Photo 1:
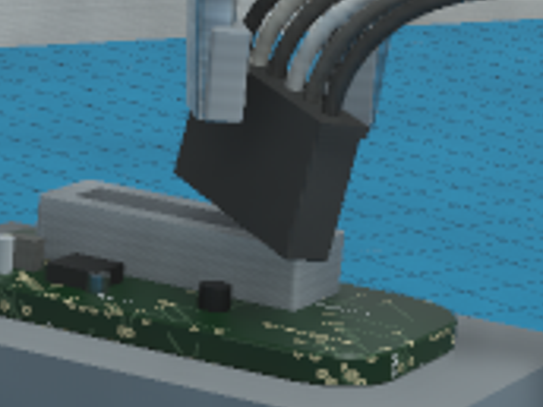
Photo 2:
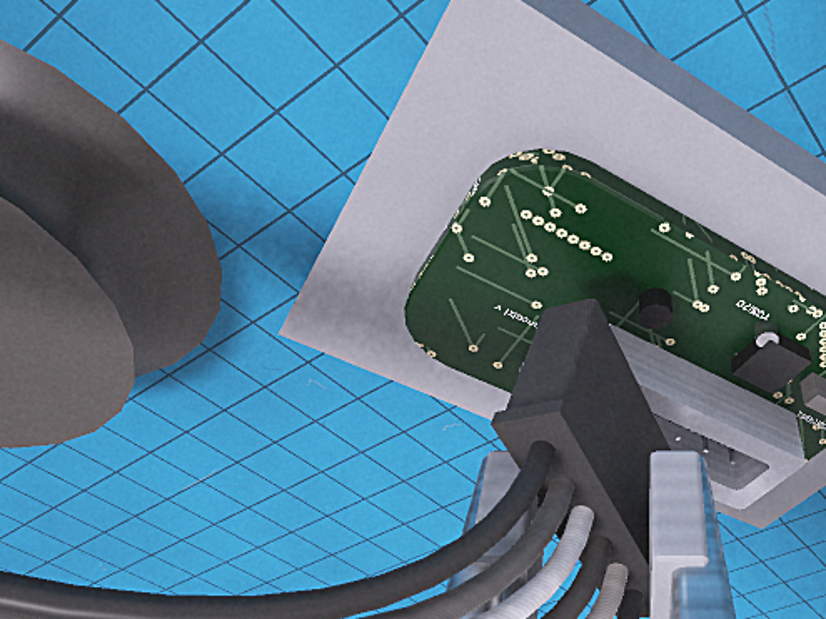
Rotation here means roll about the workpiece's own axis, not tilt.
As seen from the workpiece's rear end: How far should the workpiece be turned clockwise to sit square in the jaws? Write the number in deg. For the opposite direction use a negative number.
21.1
